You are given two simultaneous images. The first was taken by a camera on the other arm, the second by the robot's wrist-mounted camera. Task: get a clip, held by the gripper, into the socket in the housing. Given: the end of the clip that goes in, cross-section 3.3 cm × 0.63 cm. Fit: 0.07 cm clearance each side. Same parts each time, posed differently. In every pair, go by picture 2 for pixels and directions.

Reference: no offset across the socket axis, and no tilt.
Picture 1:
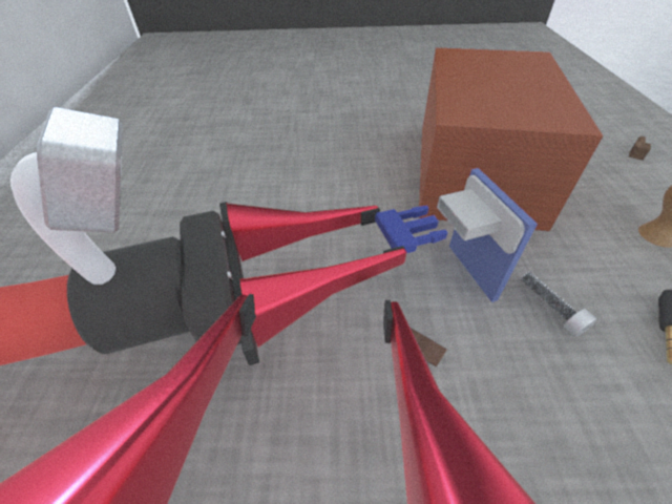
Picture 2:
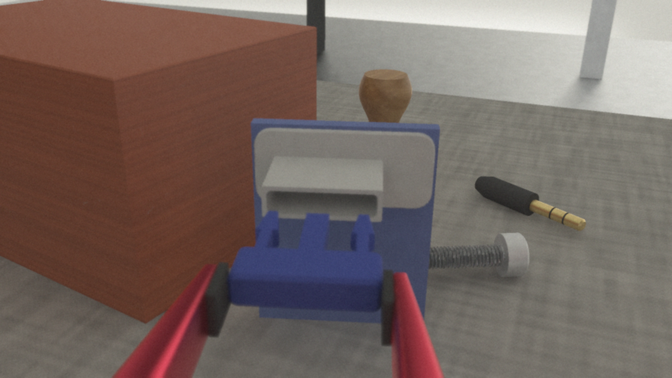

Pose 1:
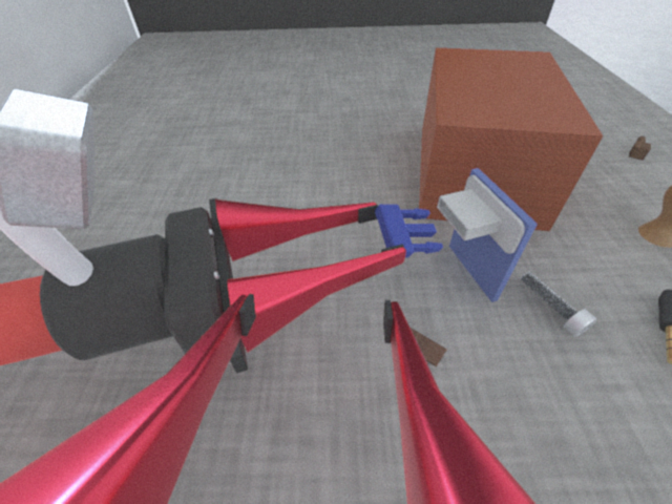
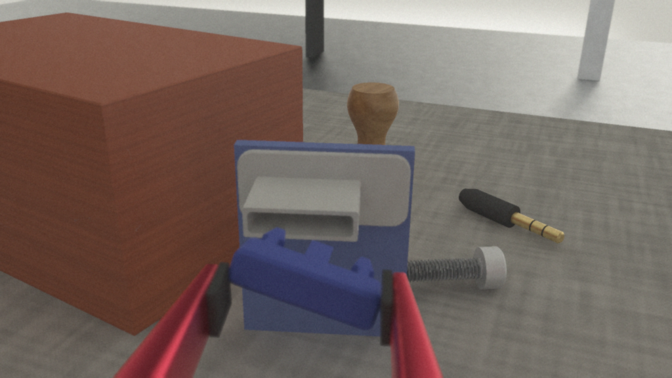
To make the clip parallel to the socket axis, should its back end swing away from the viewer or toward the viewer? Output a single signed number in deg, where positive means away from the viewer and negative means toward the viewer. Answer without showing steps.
15.8

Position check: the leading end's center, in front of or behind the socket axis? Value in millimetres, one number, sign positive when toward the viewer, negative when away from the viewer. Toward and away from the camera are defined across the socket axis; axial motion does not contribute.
2.1

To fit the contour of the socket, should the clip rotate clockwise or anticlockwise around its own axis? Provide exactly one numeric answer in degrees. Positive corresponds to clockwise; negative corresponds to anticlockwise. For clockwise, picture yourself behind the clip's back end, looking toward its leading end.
-16.6

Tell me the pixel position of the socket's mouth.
(300, 224)

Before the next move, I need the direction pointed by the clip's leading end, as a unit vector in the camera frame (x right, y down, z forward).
[0.08, -0.13, 0.99]

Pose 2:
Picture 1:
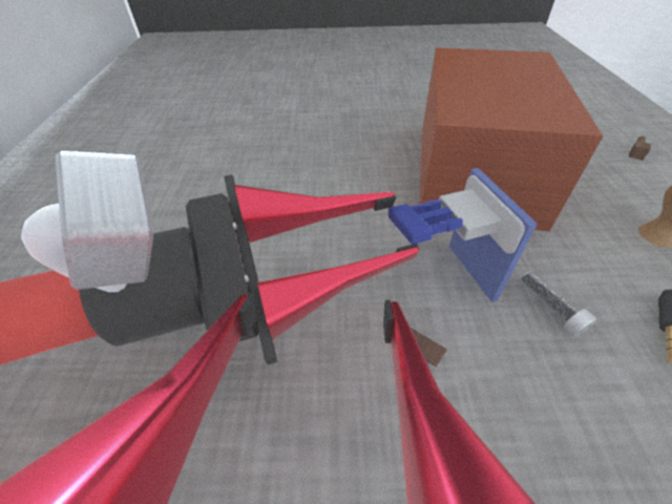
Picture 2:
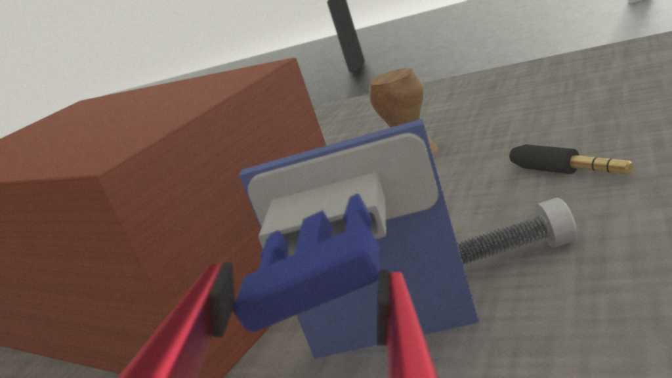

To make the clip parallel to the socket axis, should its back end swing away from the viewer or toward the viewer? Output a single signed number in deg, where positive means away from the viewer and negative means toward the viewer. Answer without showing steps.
0.0

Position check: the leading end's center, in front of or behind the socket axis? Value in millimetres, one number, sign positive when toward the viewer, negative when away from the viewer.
6.3

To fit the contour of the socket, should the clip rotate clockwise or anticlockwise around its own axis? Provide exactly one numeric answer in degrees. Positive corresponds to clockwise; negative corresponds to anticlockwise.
10.4

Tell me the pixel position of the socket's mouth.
(321, 236)

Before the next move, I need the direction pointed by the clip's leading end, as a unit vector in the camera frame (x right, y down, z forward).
[0.06, -0.41, 0.91]
